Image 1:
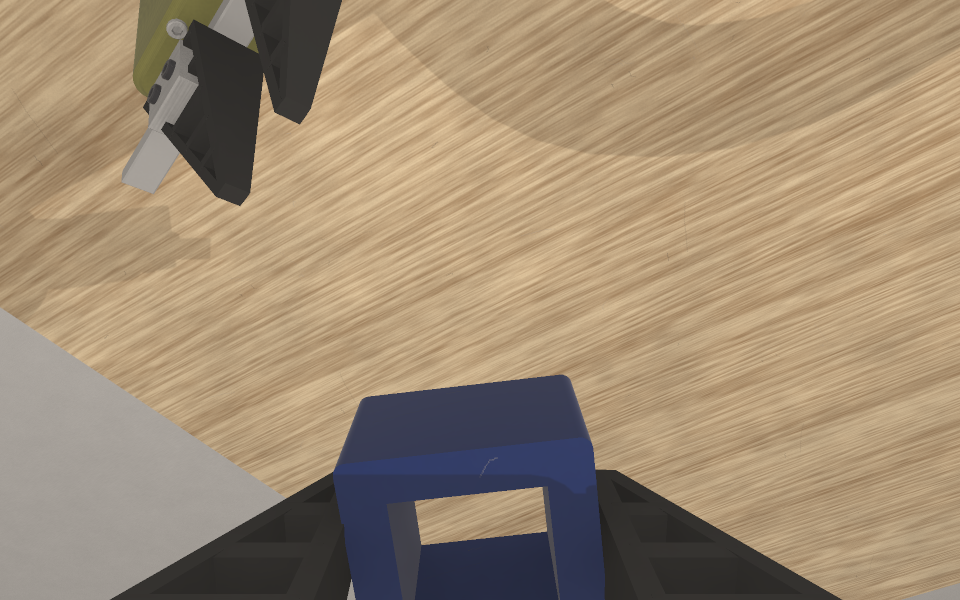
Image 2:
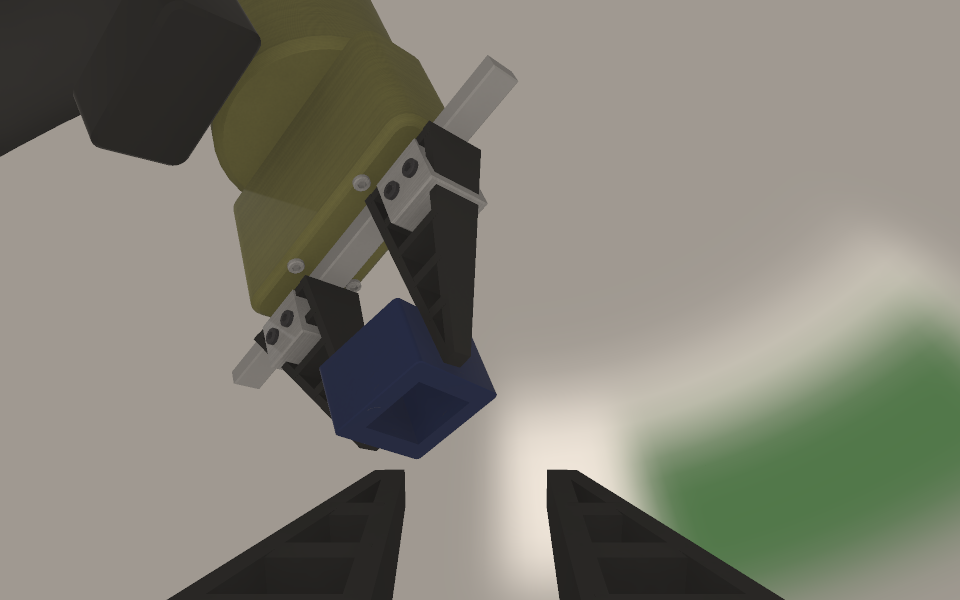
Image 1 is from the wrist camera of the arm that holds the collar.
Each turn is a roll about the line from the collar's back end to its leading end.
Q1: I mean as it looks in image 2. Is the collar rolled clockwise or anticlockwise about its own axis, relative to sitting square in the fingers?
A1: clockwise

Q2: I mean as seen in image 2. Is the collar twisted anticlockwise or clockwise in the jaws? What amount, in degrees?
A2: 7 degrees clockwise
